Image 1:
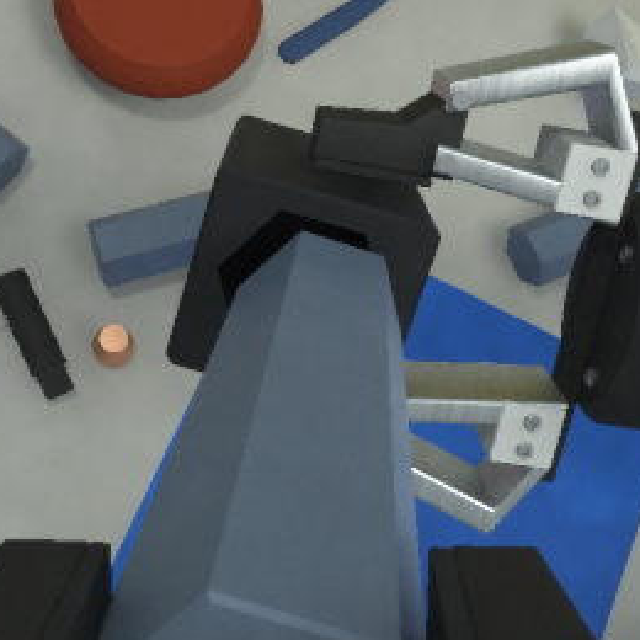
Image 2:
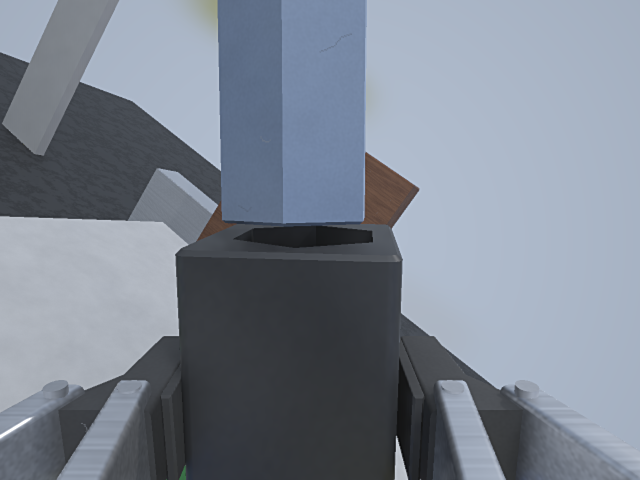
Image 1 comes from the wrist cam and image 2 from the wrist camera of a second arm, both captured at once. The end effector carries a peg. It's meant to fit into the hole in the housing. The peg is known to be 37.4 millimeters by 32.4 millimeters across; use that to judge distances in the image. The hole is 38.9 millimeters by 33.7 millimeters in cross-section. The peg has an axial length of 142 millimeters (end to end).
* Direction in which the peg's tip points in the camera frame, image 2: [0.00, 0.99, 0.10]
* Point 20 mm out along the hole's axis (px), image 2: (307, 156)
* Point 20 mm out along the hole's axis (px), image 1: (301, 321)
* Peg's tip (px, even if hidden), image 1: (320, 310)
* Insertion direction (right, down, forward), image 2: [-0.01, 0.99, 0.16]
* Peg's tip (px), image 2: (298, 221)
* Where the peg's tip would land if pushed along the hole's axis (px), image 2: (298, 237)
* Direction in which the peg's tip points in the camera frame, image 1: [0.04, -0.29, 0.96]
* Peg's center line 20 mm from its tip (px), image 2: (297, 138)
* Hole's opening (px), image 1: (301, 292)
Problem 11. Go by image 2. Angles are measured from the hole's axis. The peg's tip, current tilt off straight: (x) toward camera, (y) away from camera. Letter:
x
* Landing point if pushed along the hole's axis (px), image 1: (320, 305)
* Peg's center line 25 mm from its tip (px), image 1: (315, 348)
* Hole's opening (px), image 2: (307, 234)
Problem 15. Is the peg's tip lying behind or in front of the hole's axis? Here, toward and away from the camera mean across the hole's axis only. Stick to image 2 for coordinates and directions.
In front
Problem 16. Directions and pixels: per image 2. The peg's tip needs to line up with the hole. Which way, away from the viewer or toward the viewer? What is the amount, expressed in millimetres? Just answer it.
4.6 mm away
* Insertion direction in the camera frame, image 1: [-0.02, -0.30, 0.95]
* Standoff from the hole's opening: 4.0 mm
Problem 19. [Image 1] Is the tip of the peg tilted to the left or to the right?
The tip is tilted to the right.
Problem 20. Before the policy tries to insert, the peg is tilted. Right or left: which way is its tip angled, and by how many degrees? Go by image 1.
Right, 3 degrees
